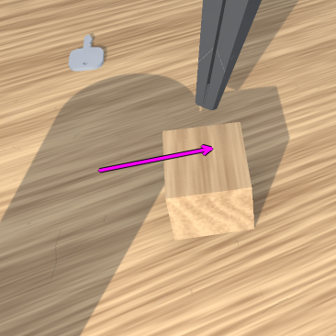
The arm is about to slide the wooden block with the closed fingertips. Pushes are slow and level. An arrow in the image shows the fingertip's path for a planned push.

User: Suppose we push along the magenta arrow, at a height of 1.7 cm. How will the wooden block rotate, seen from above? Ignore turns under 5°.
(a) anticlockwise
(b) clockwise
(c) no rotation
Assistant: b
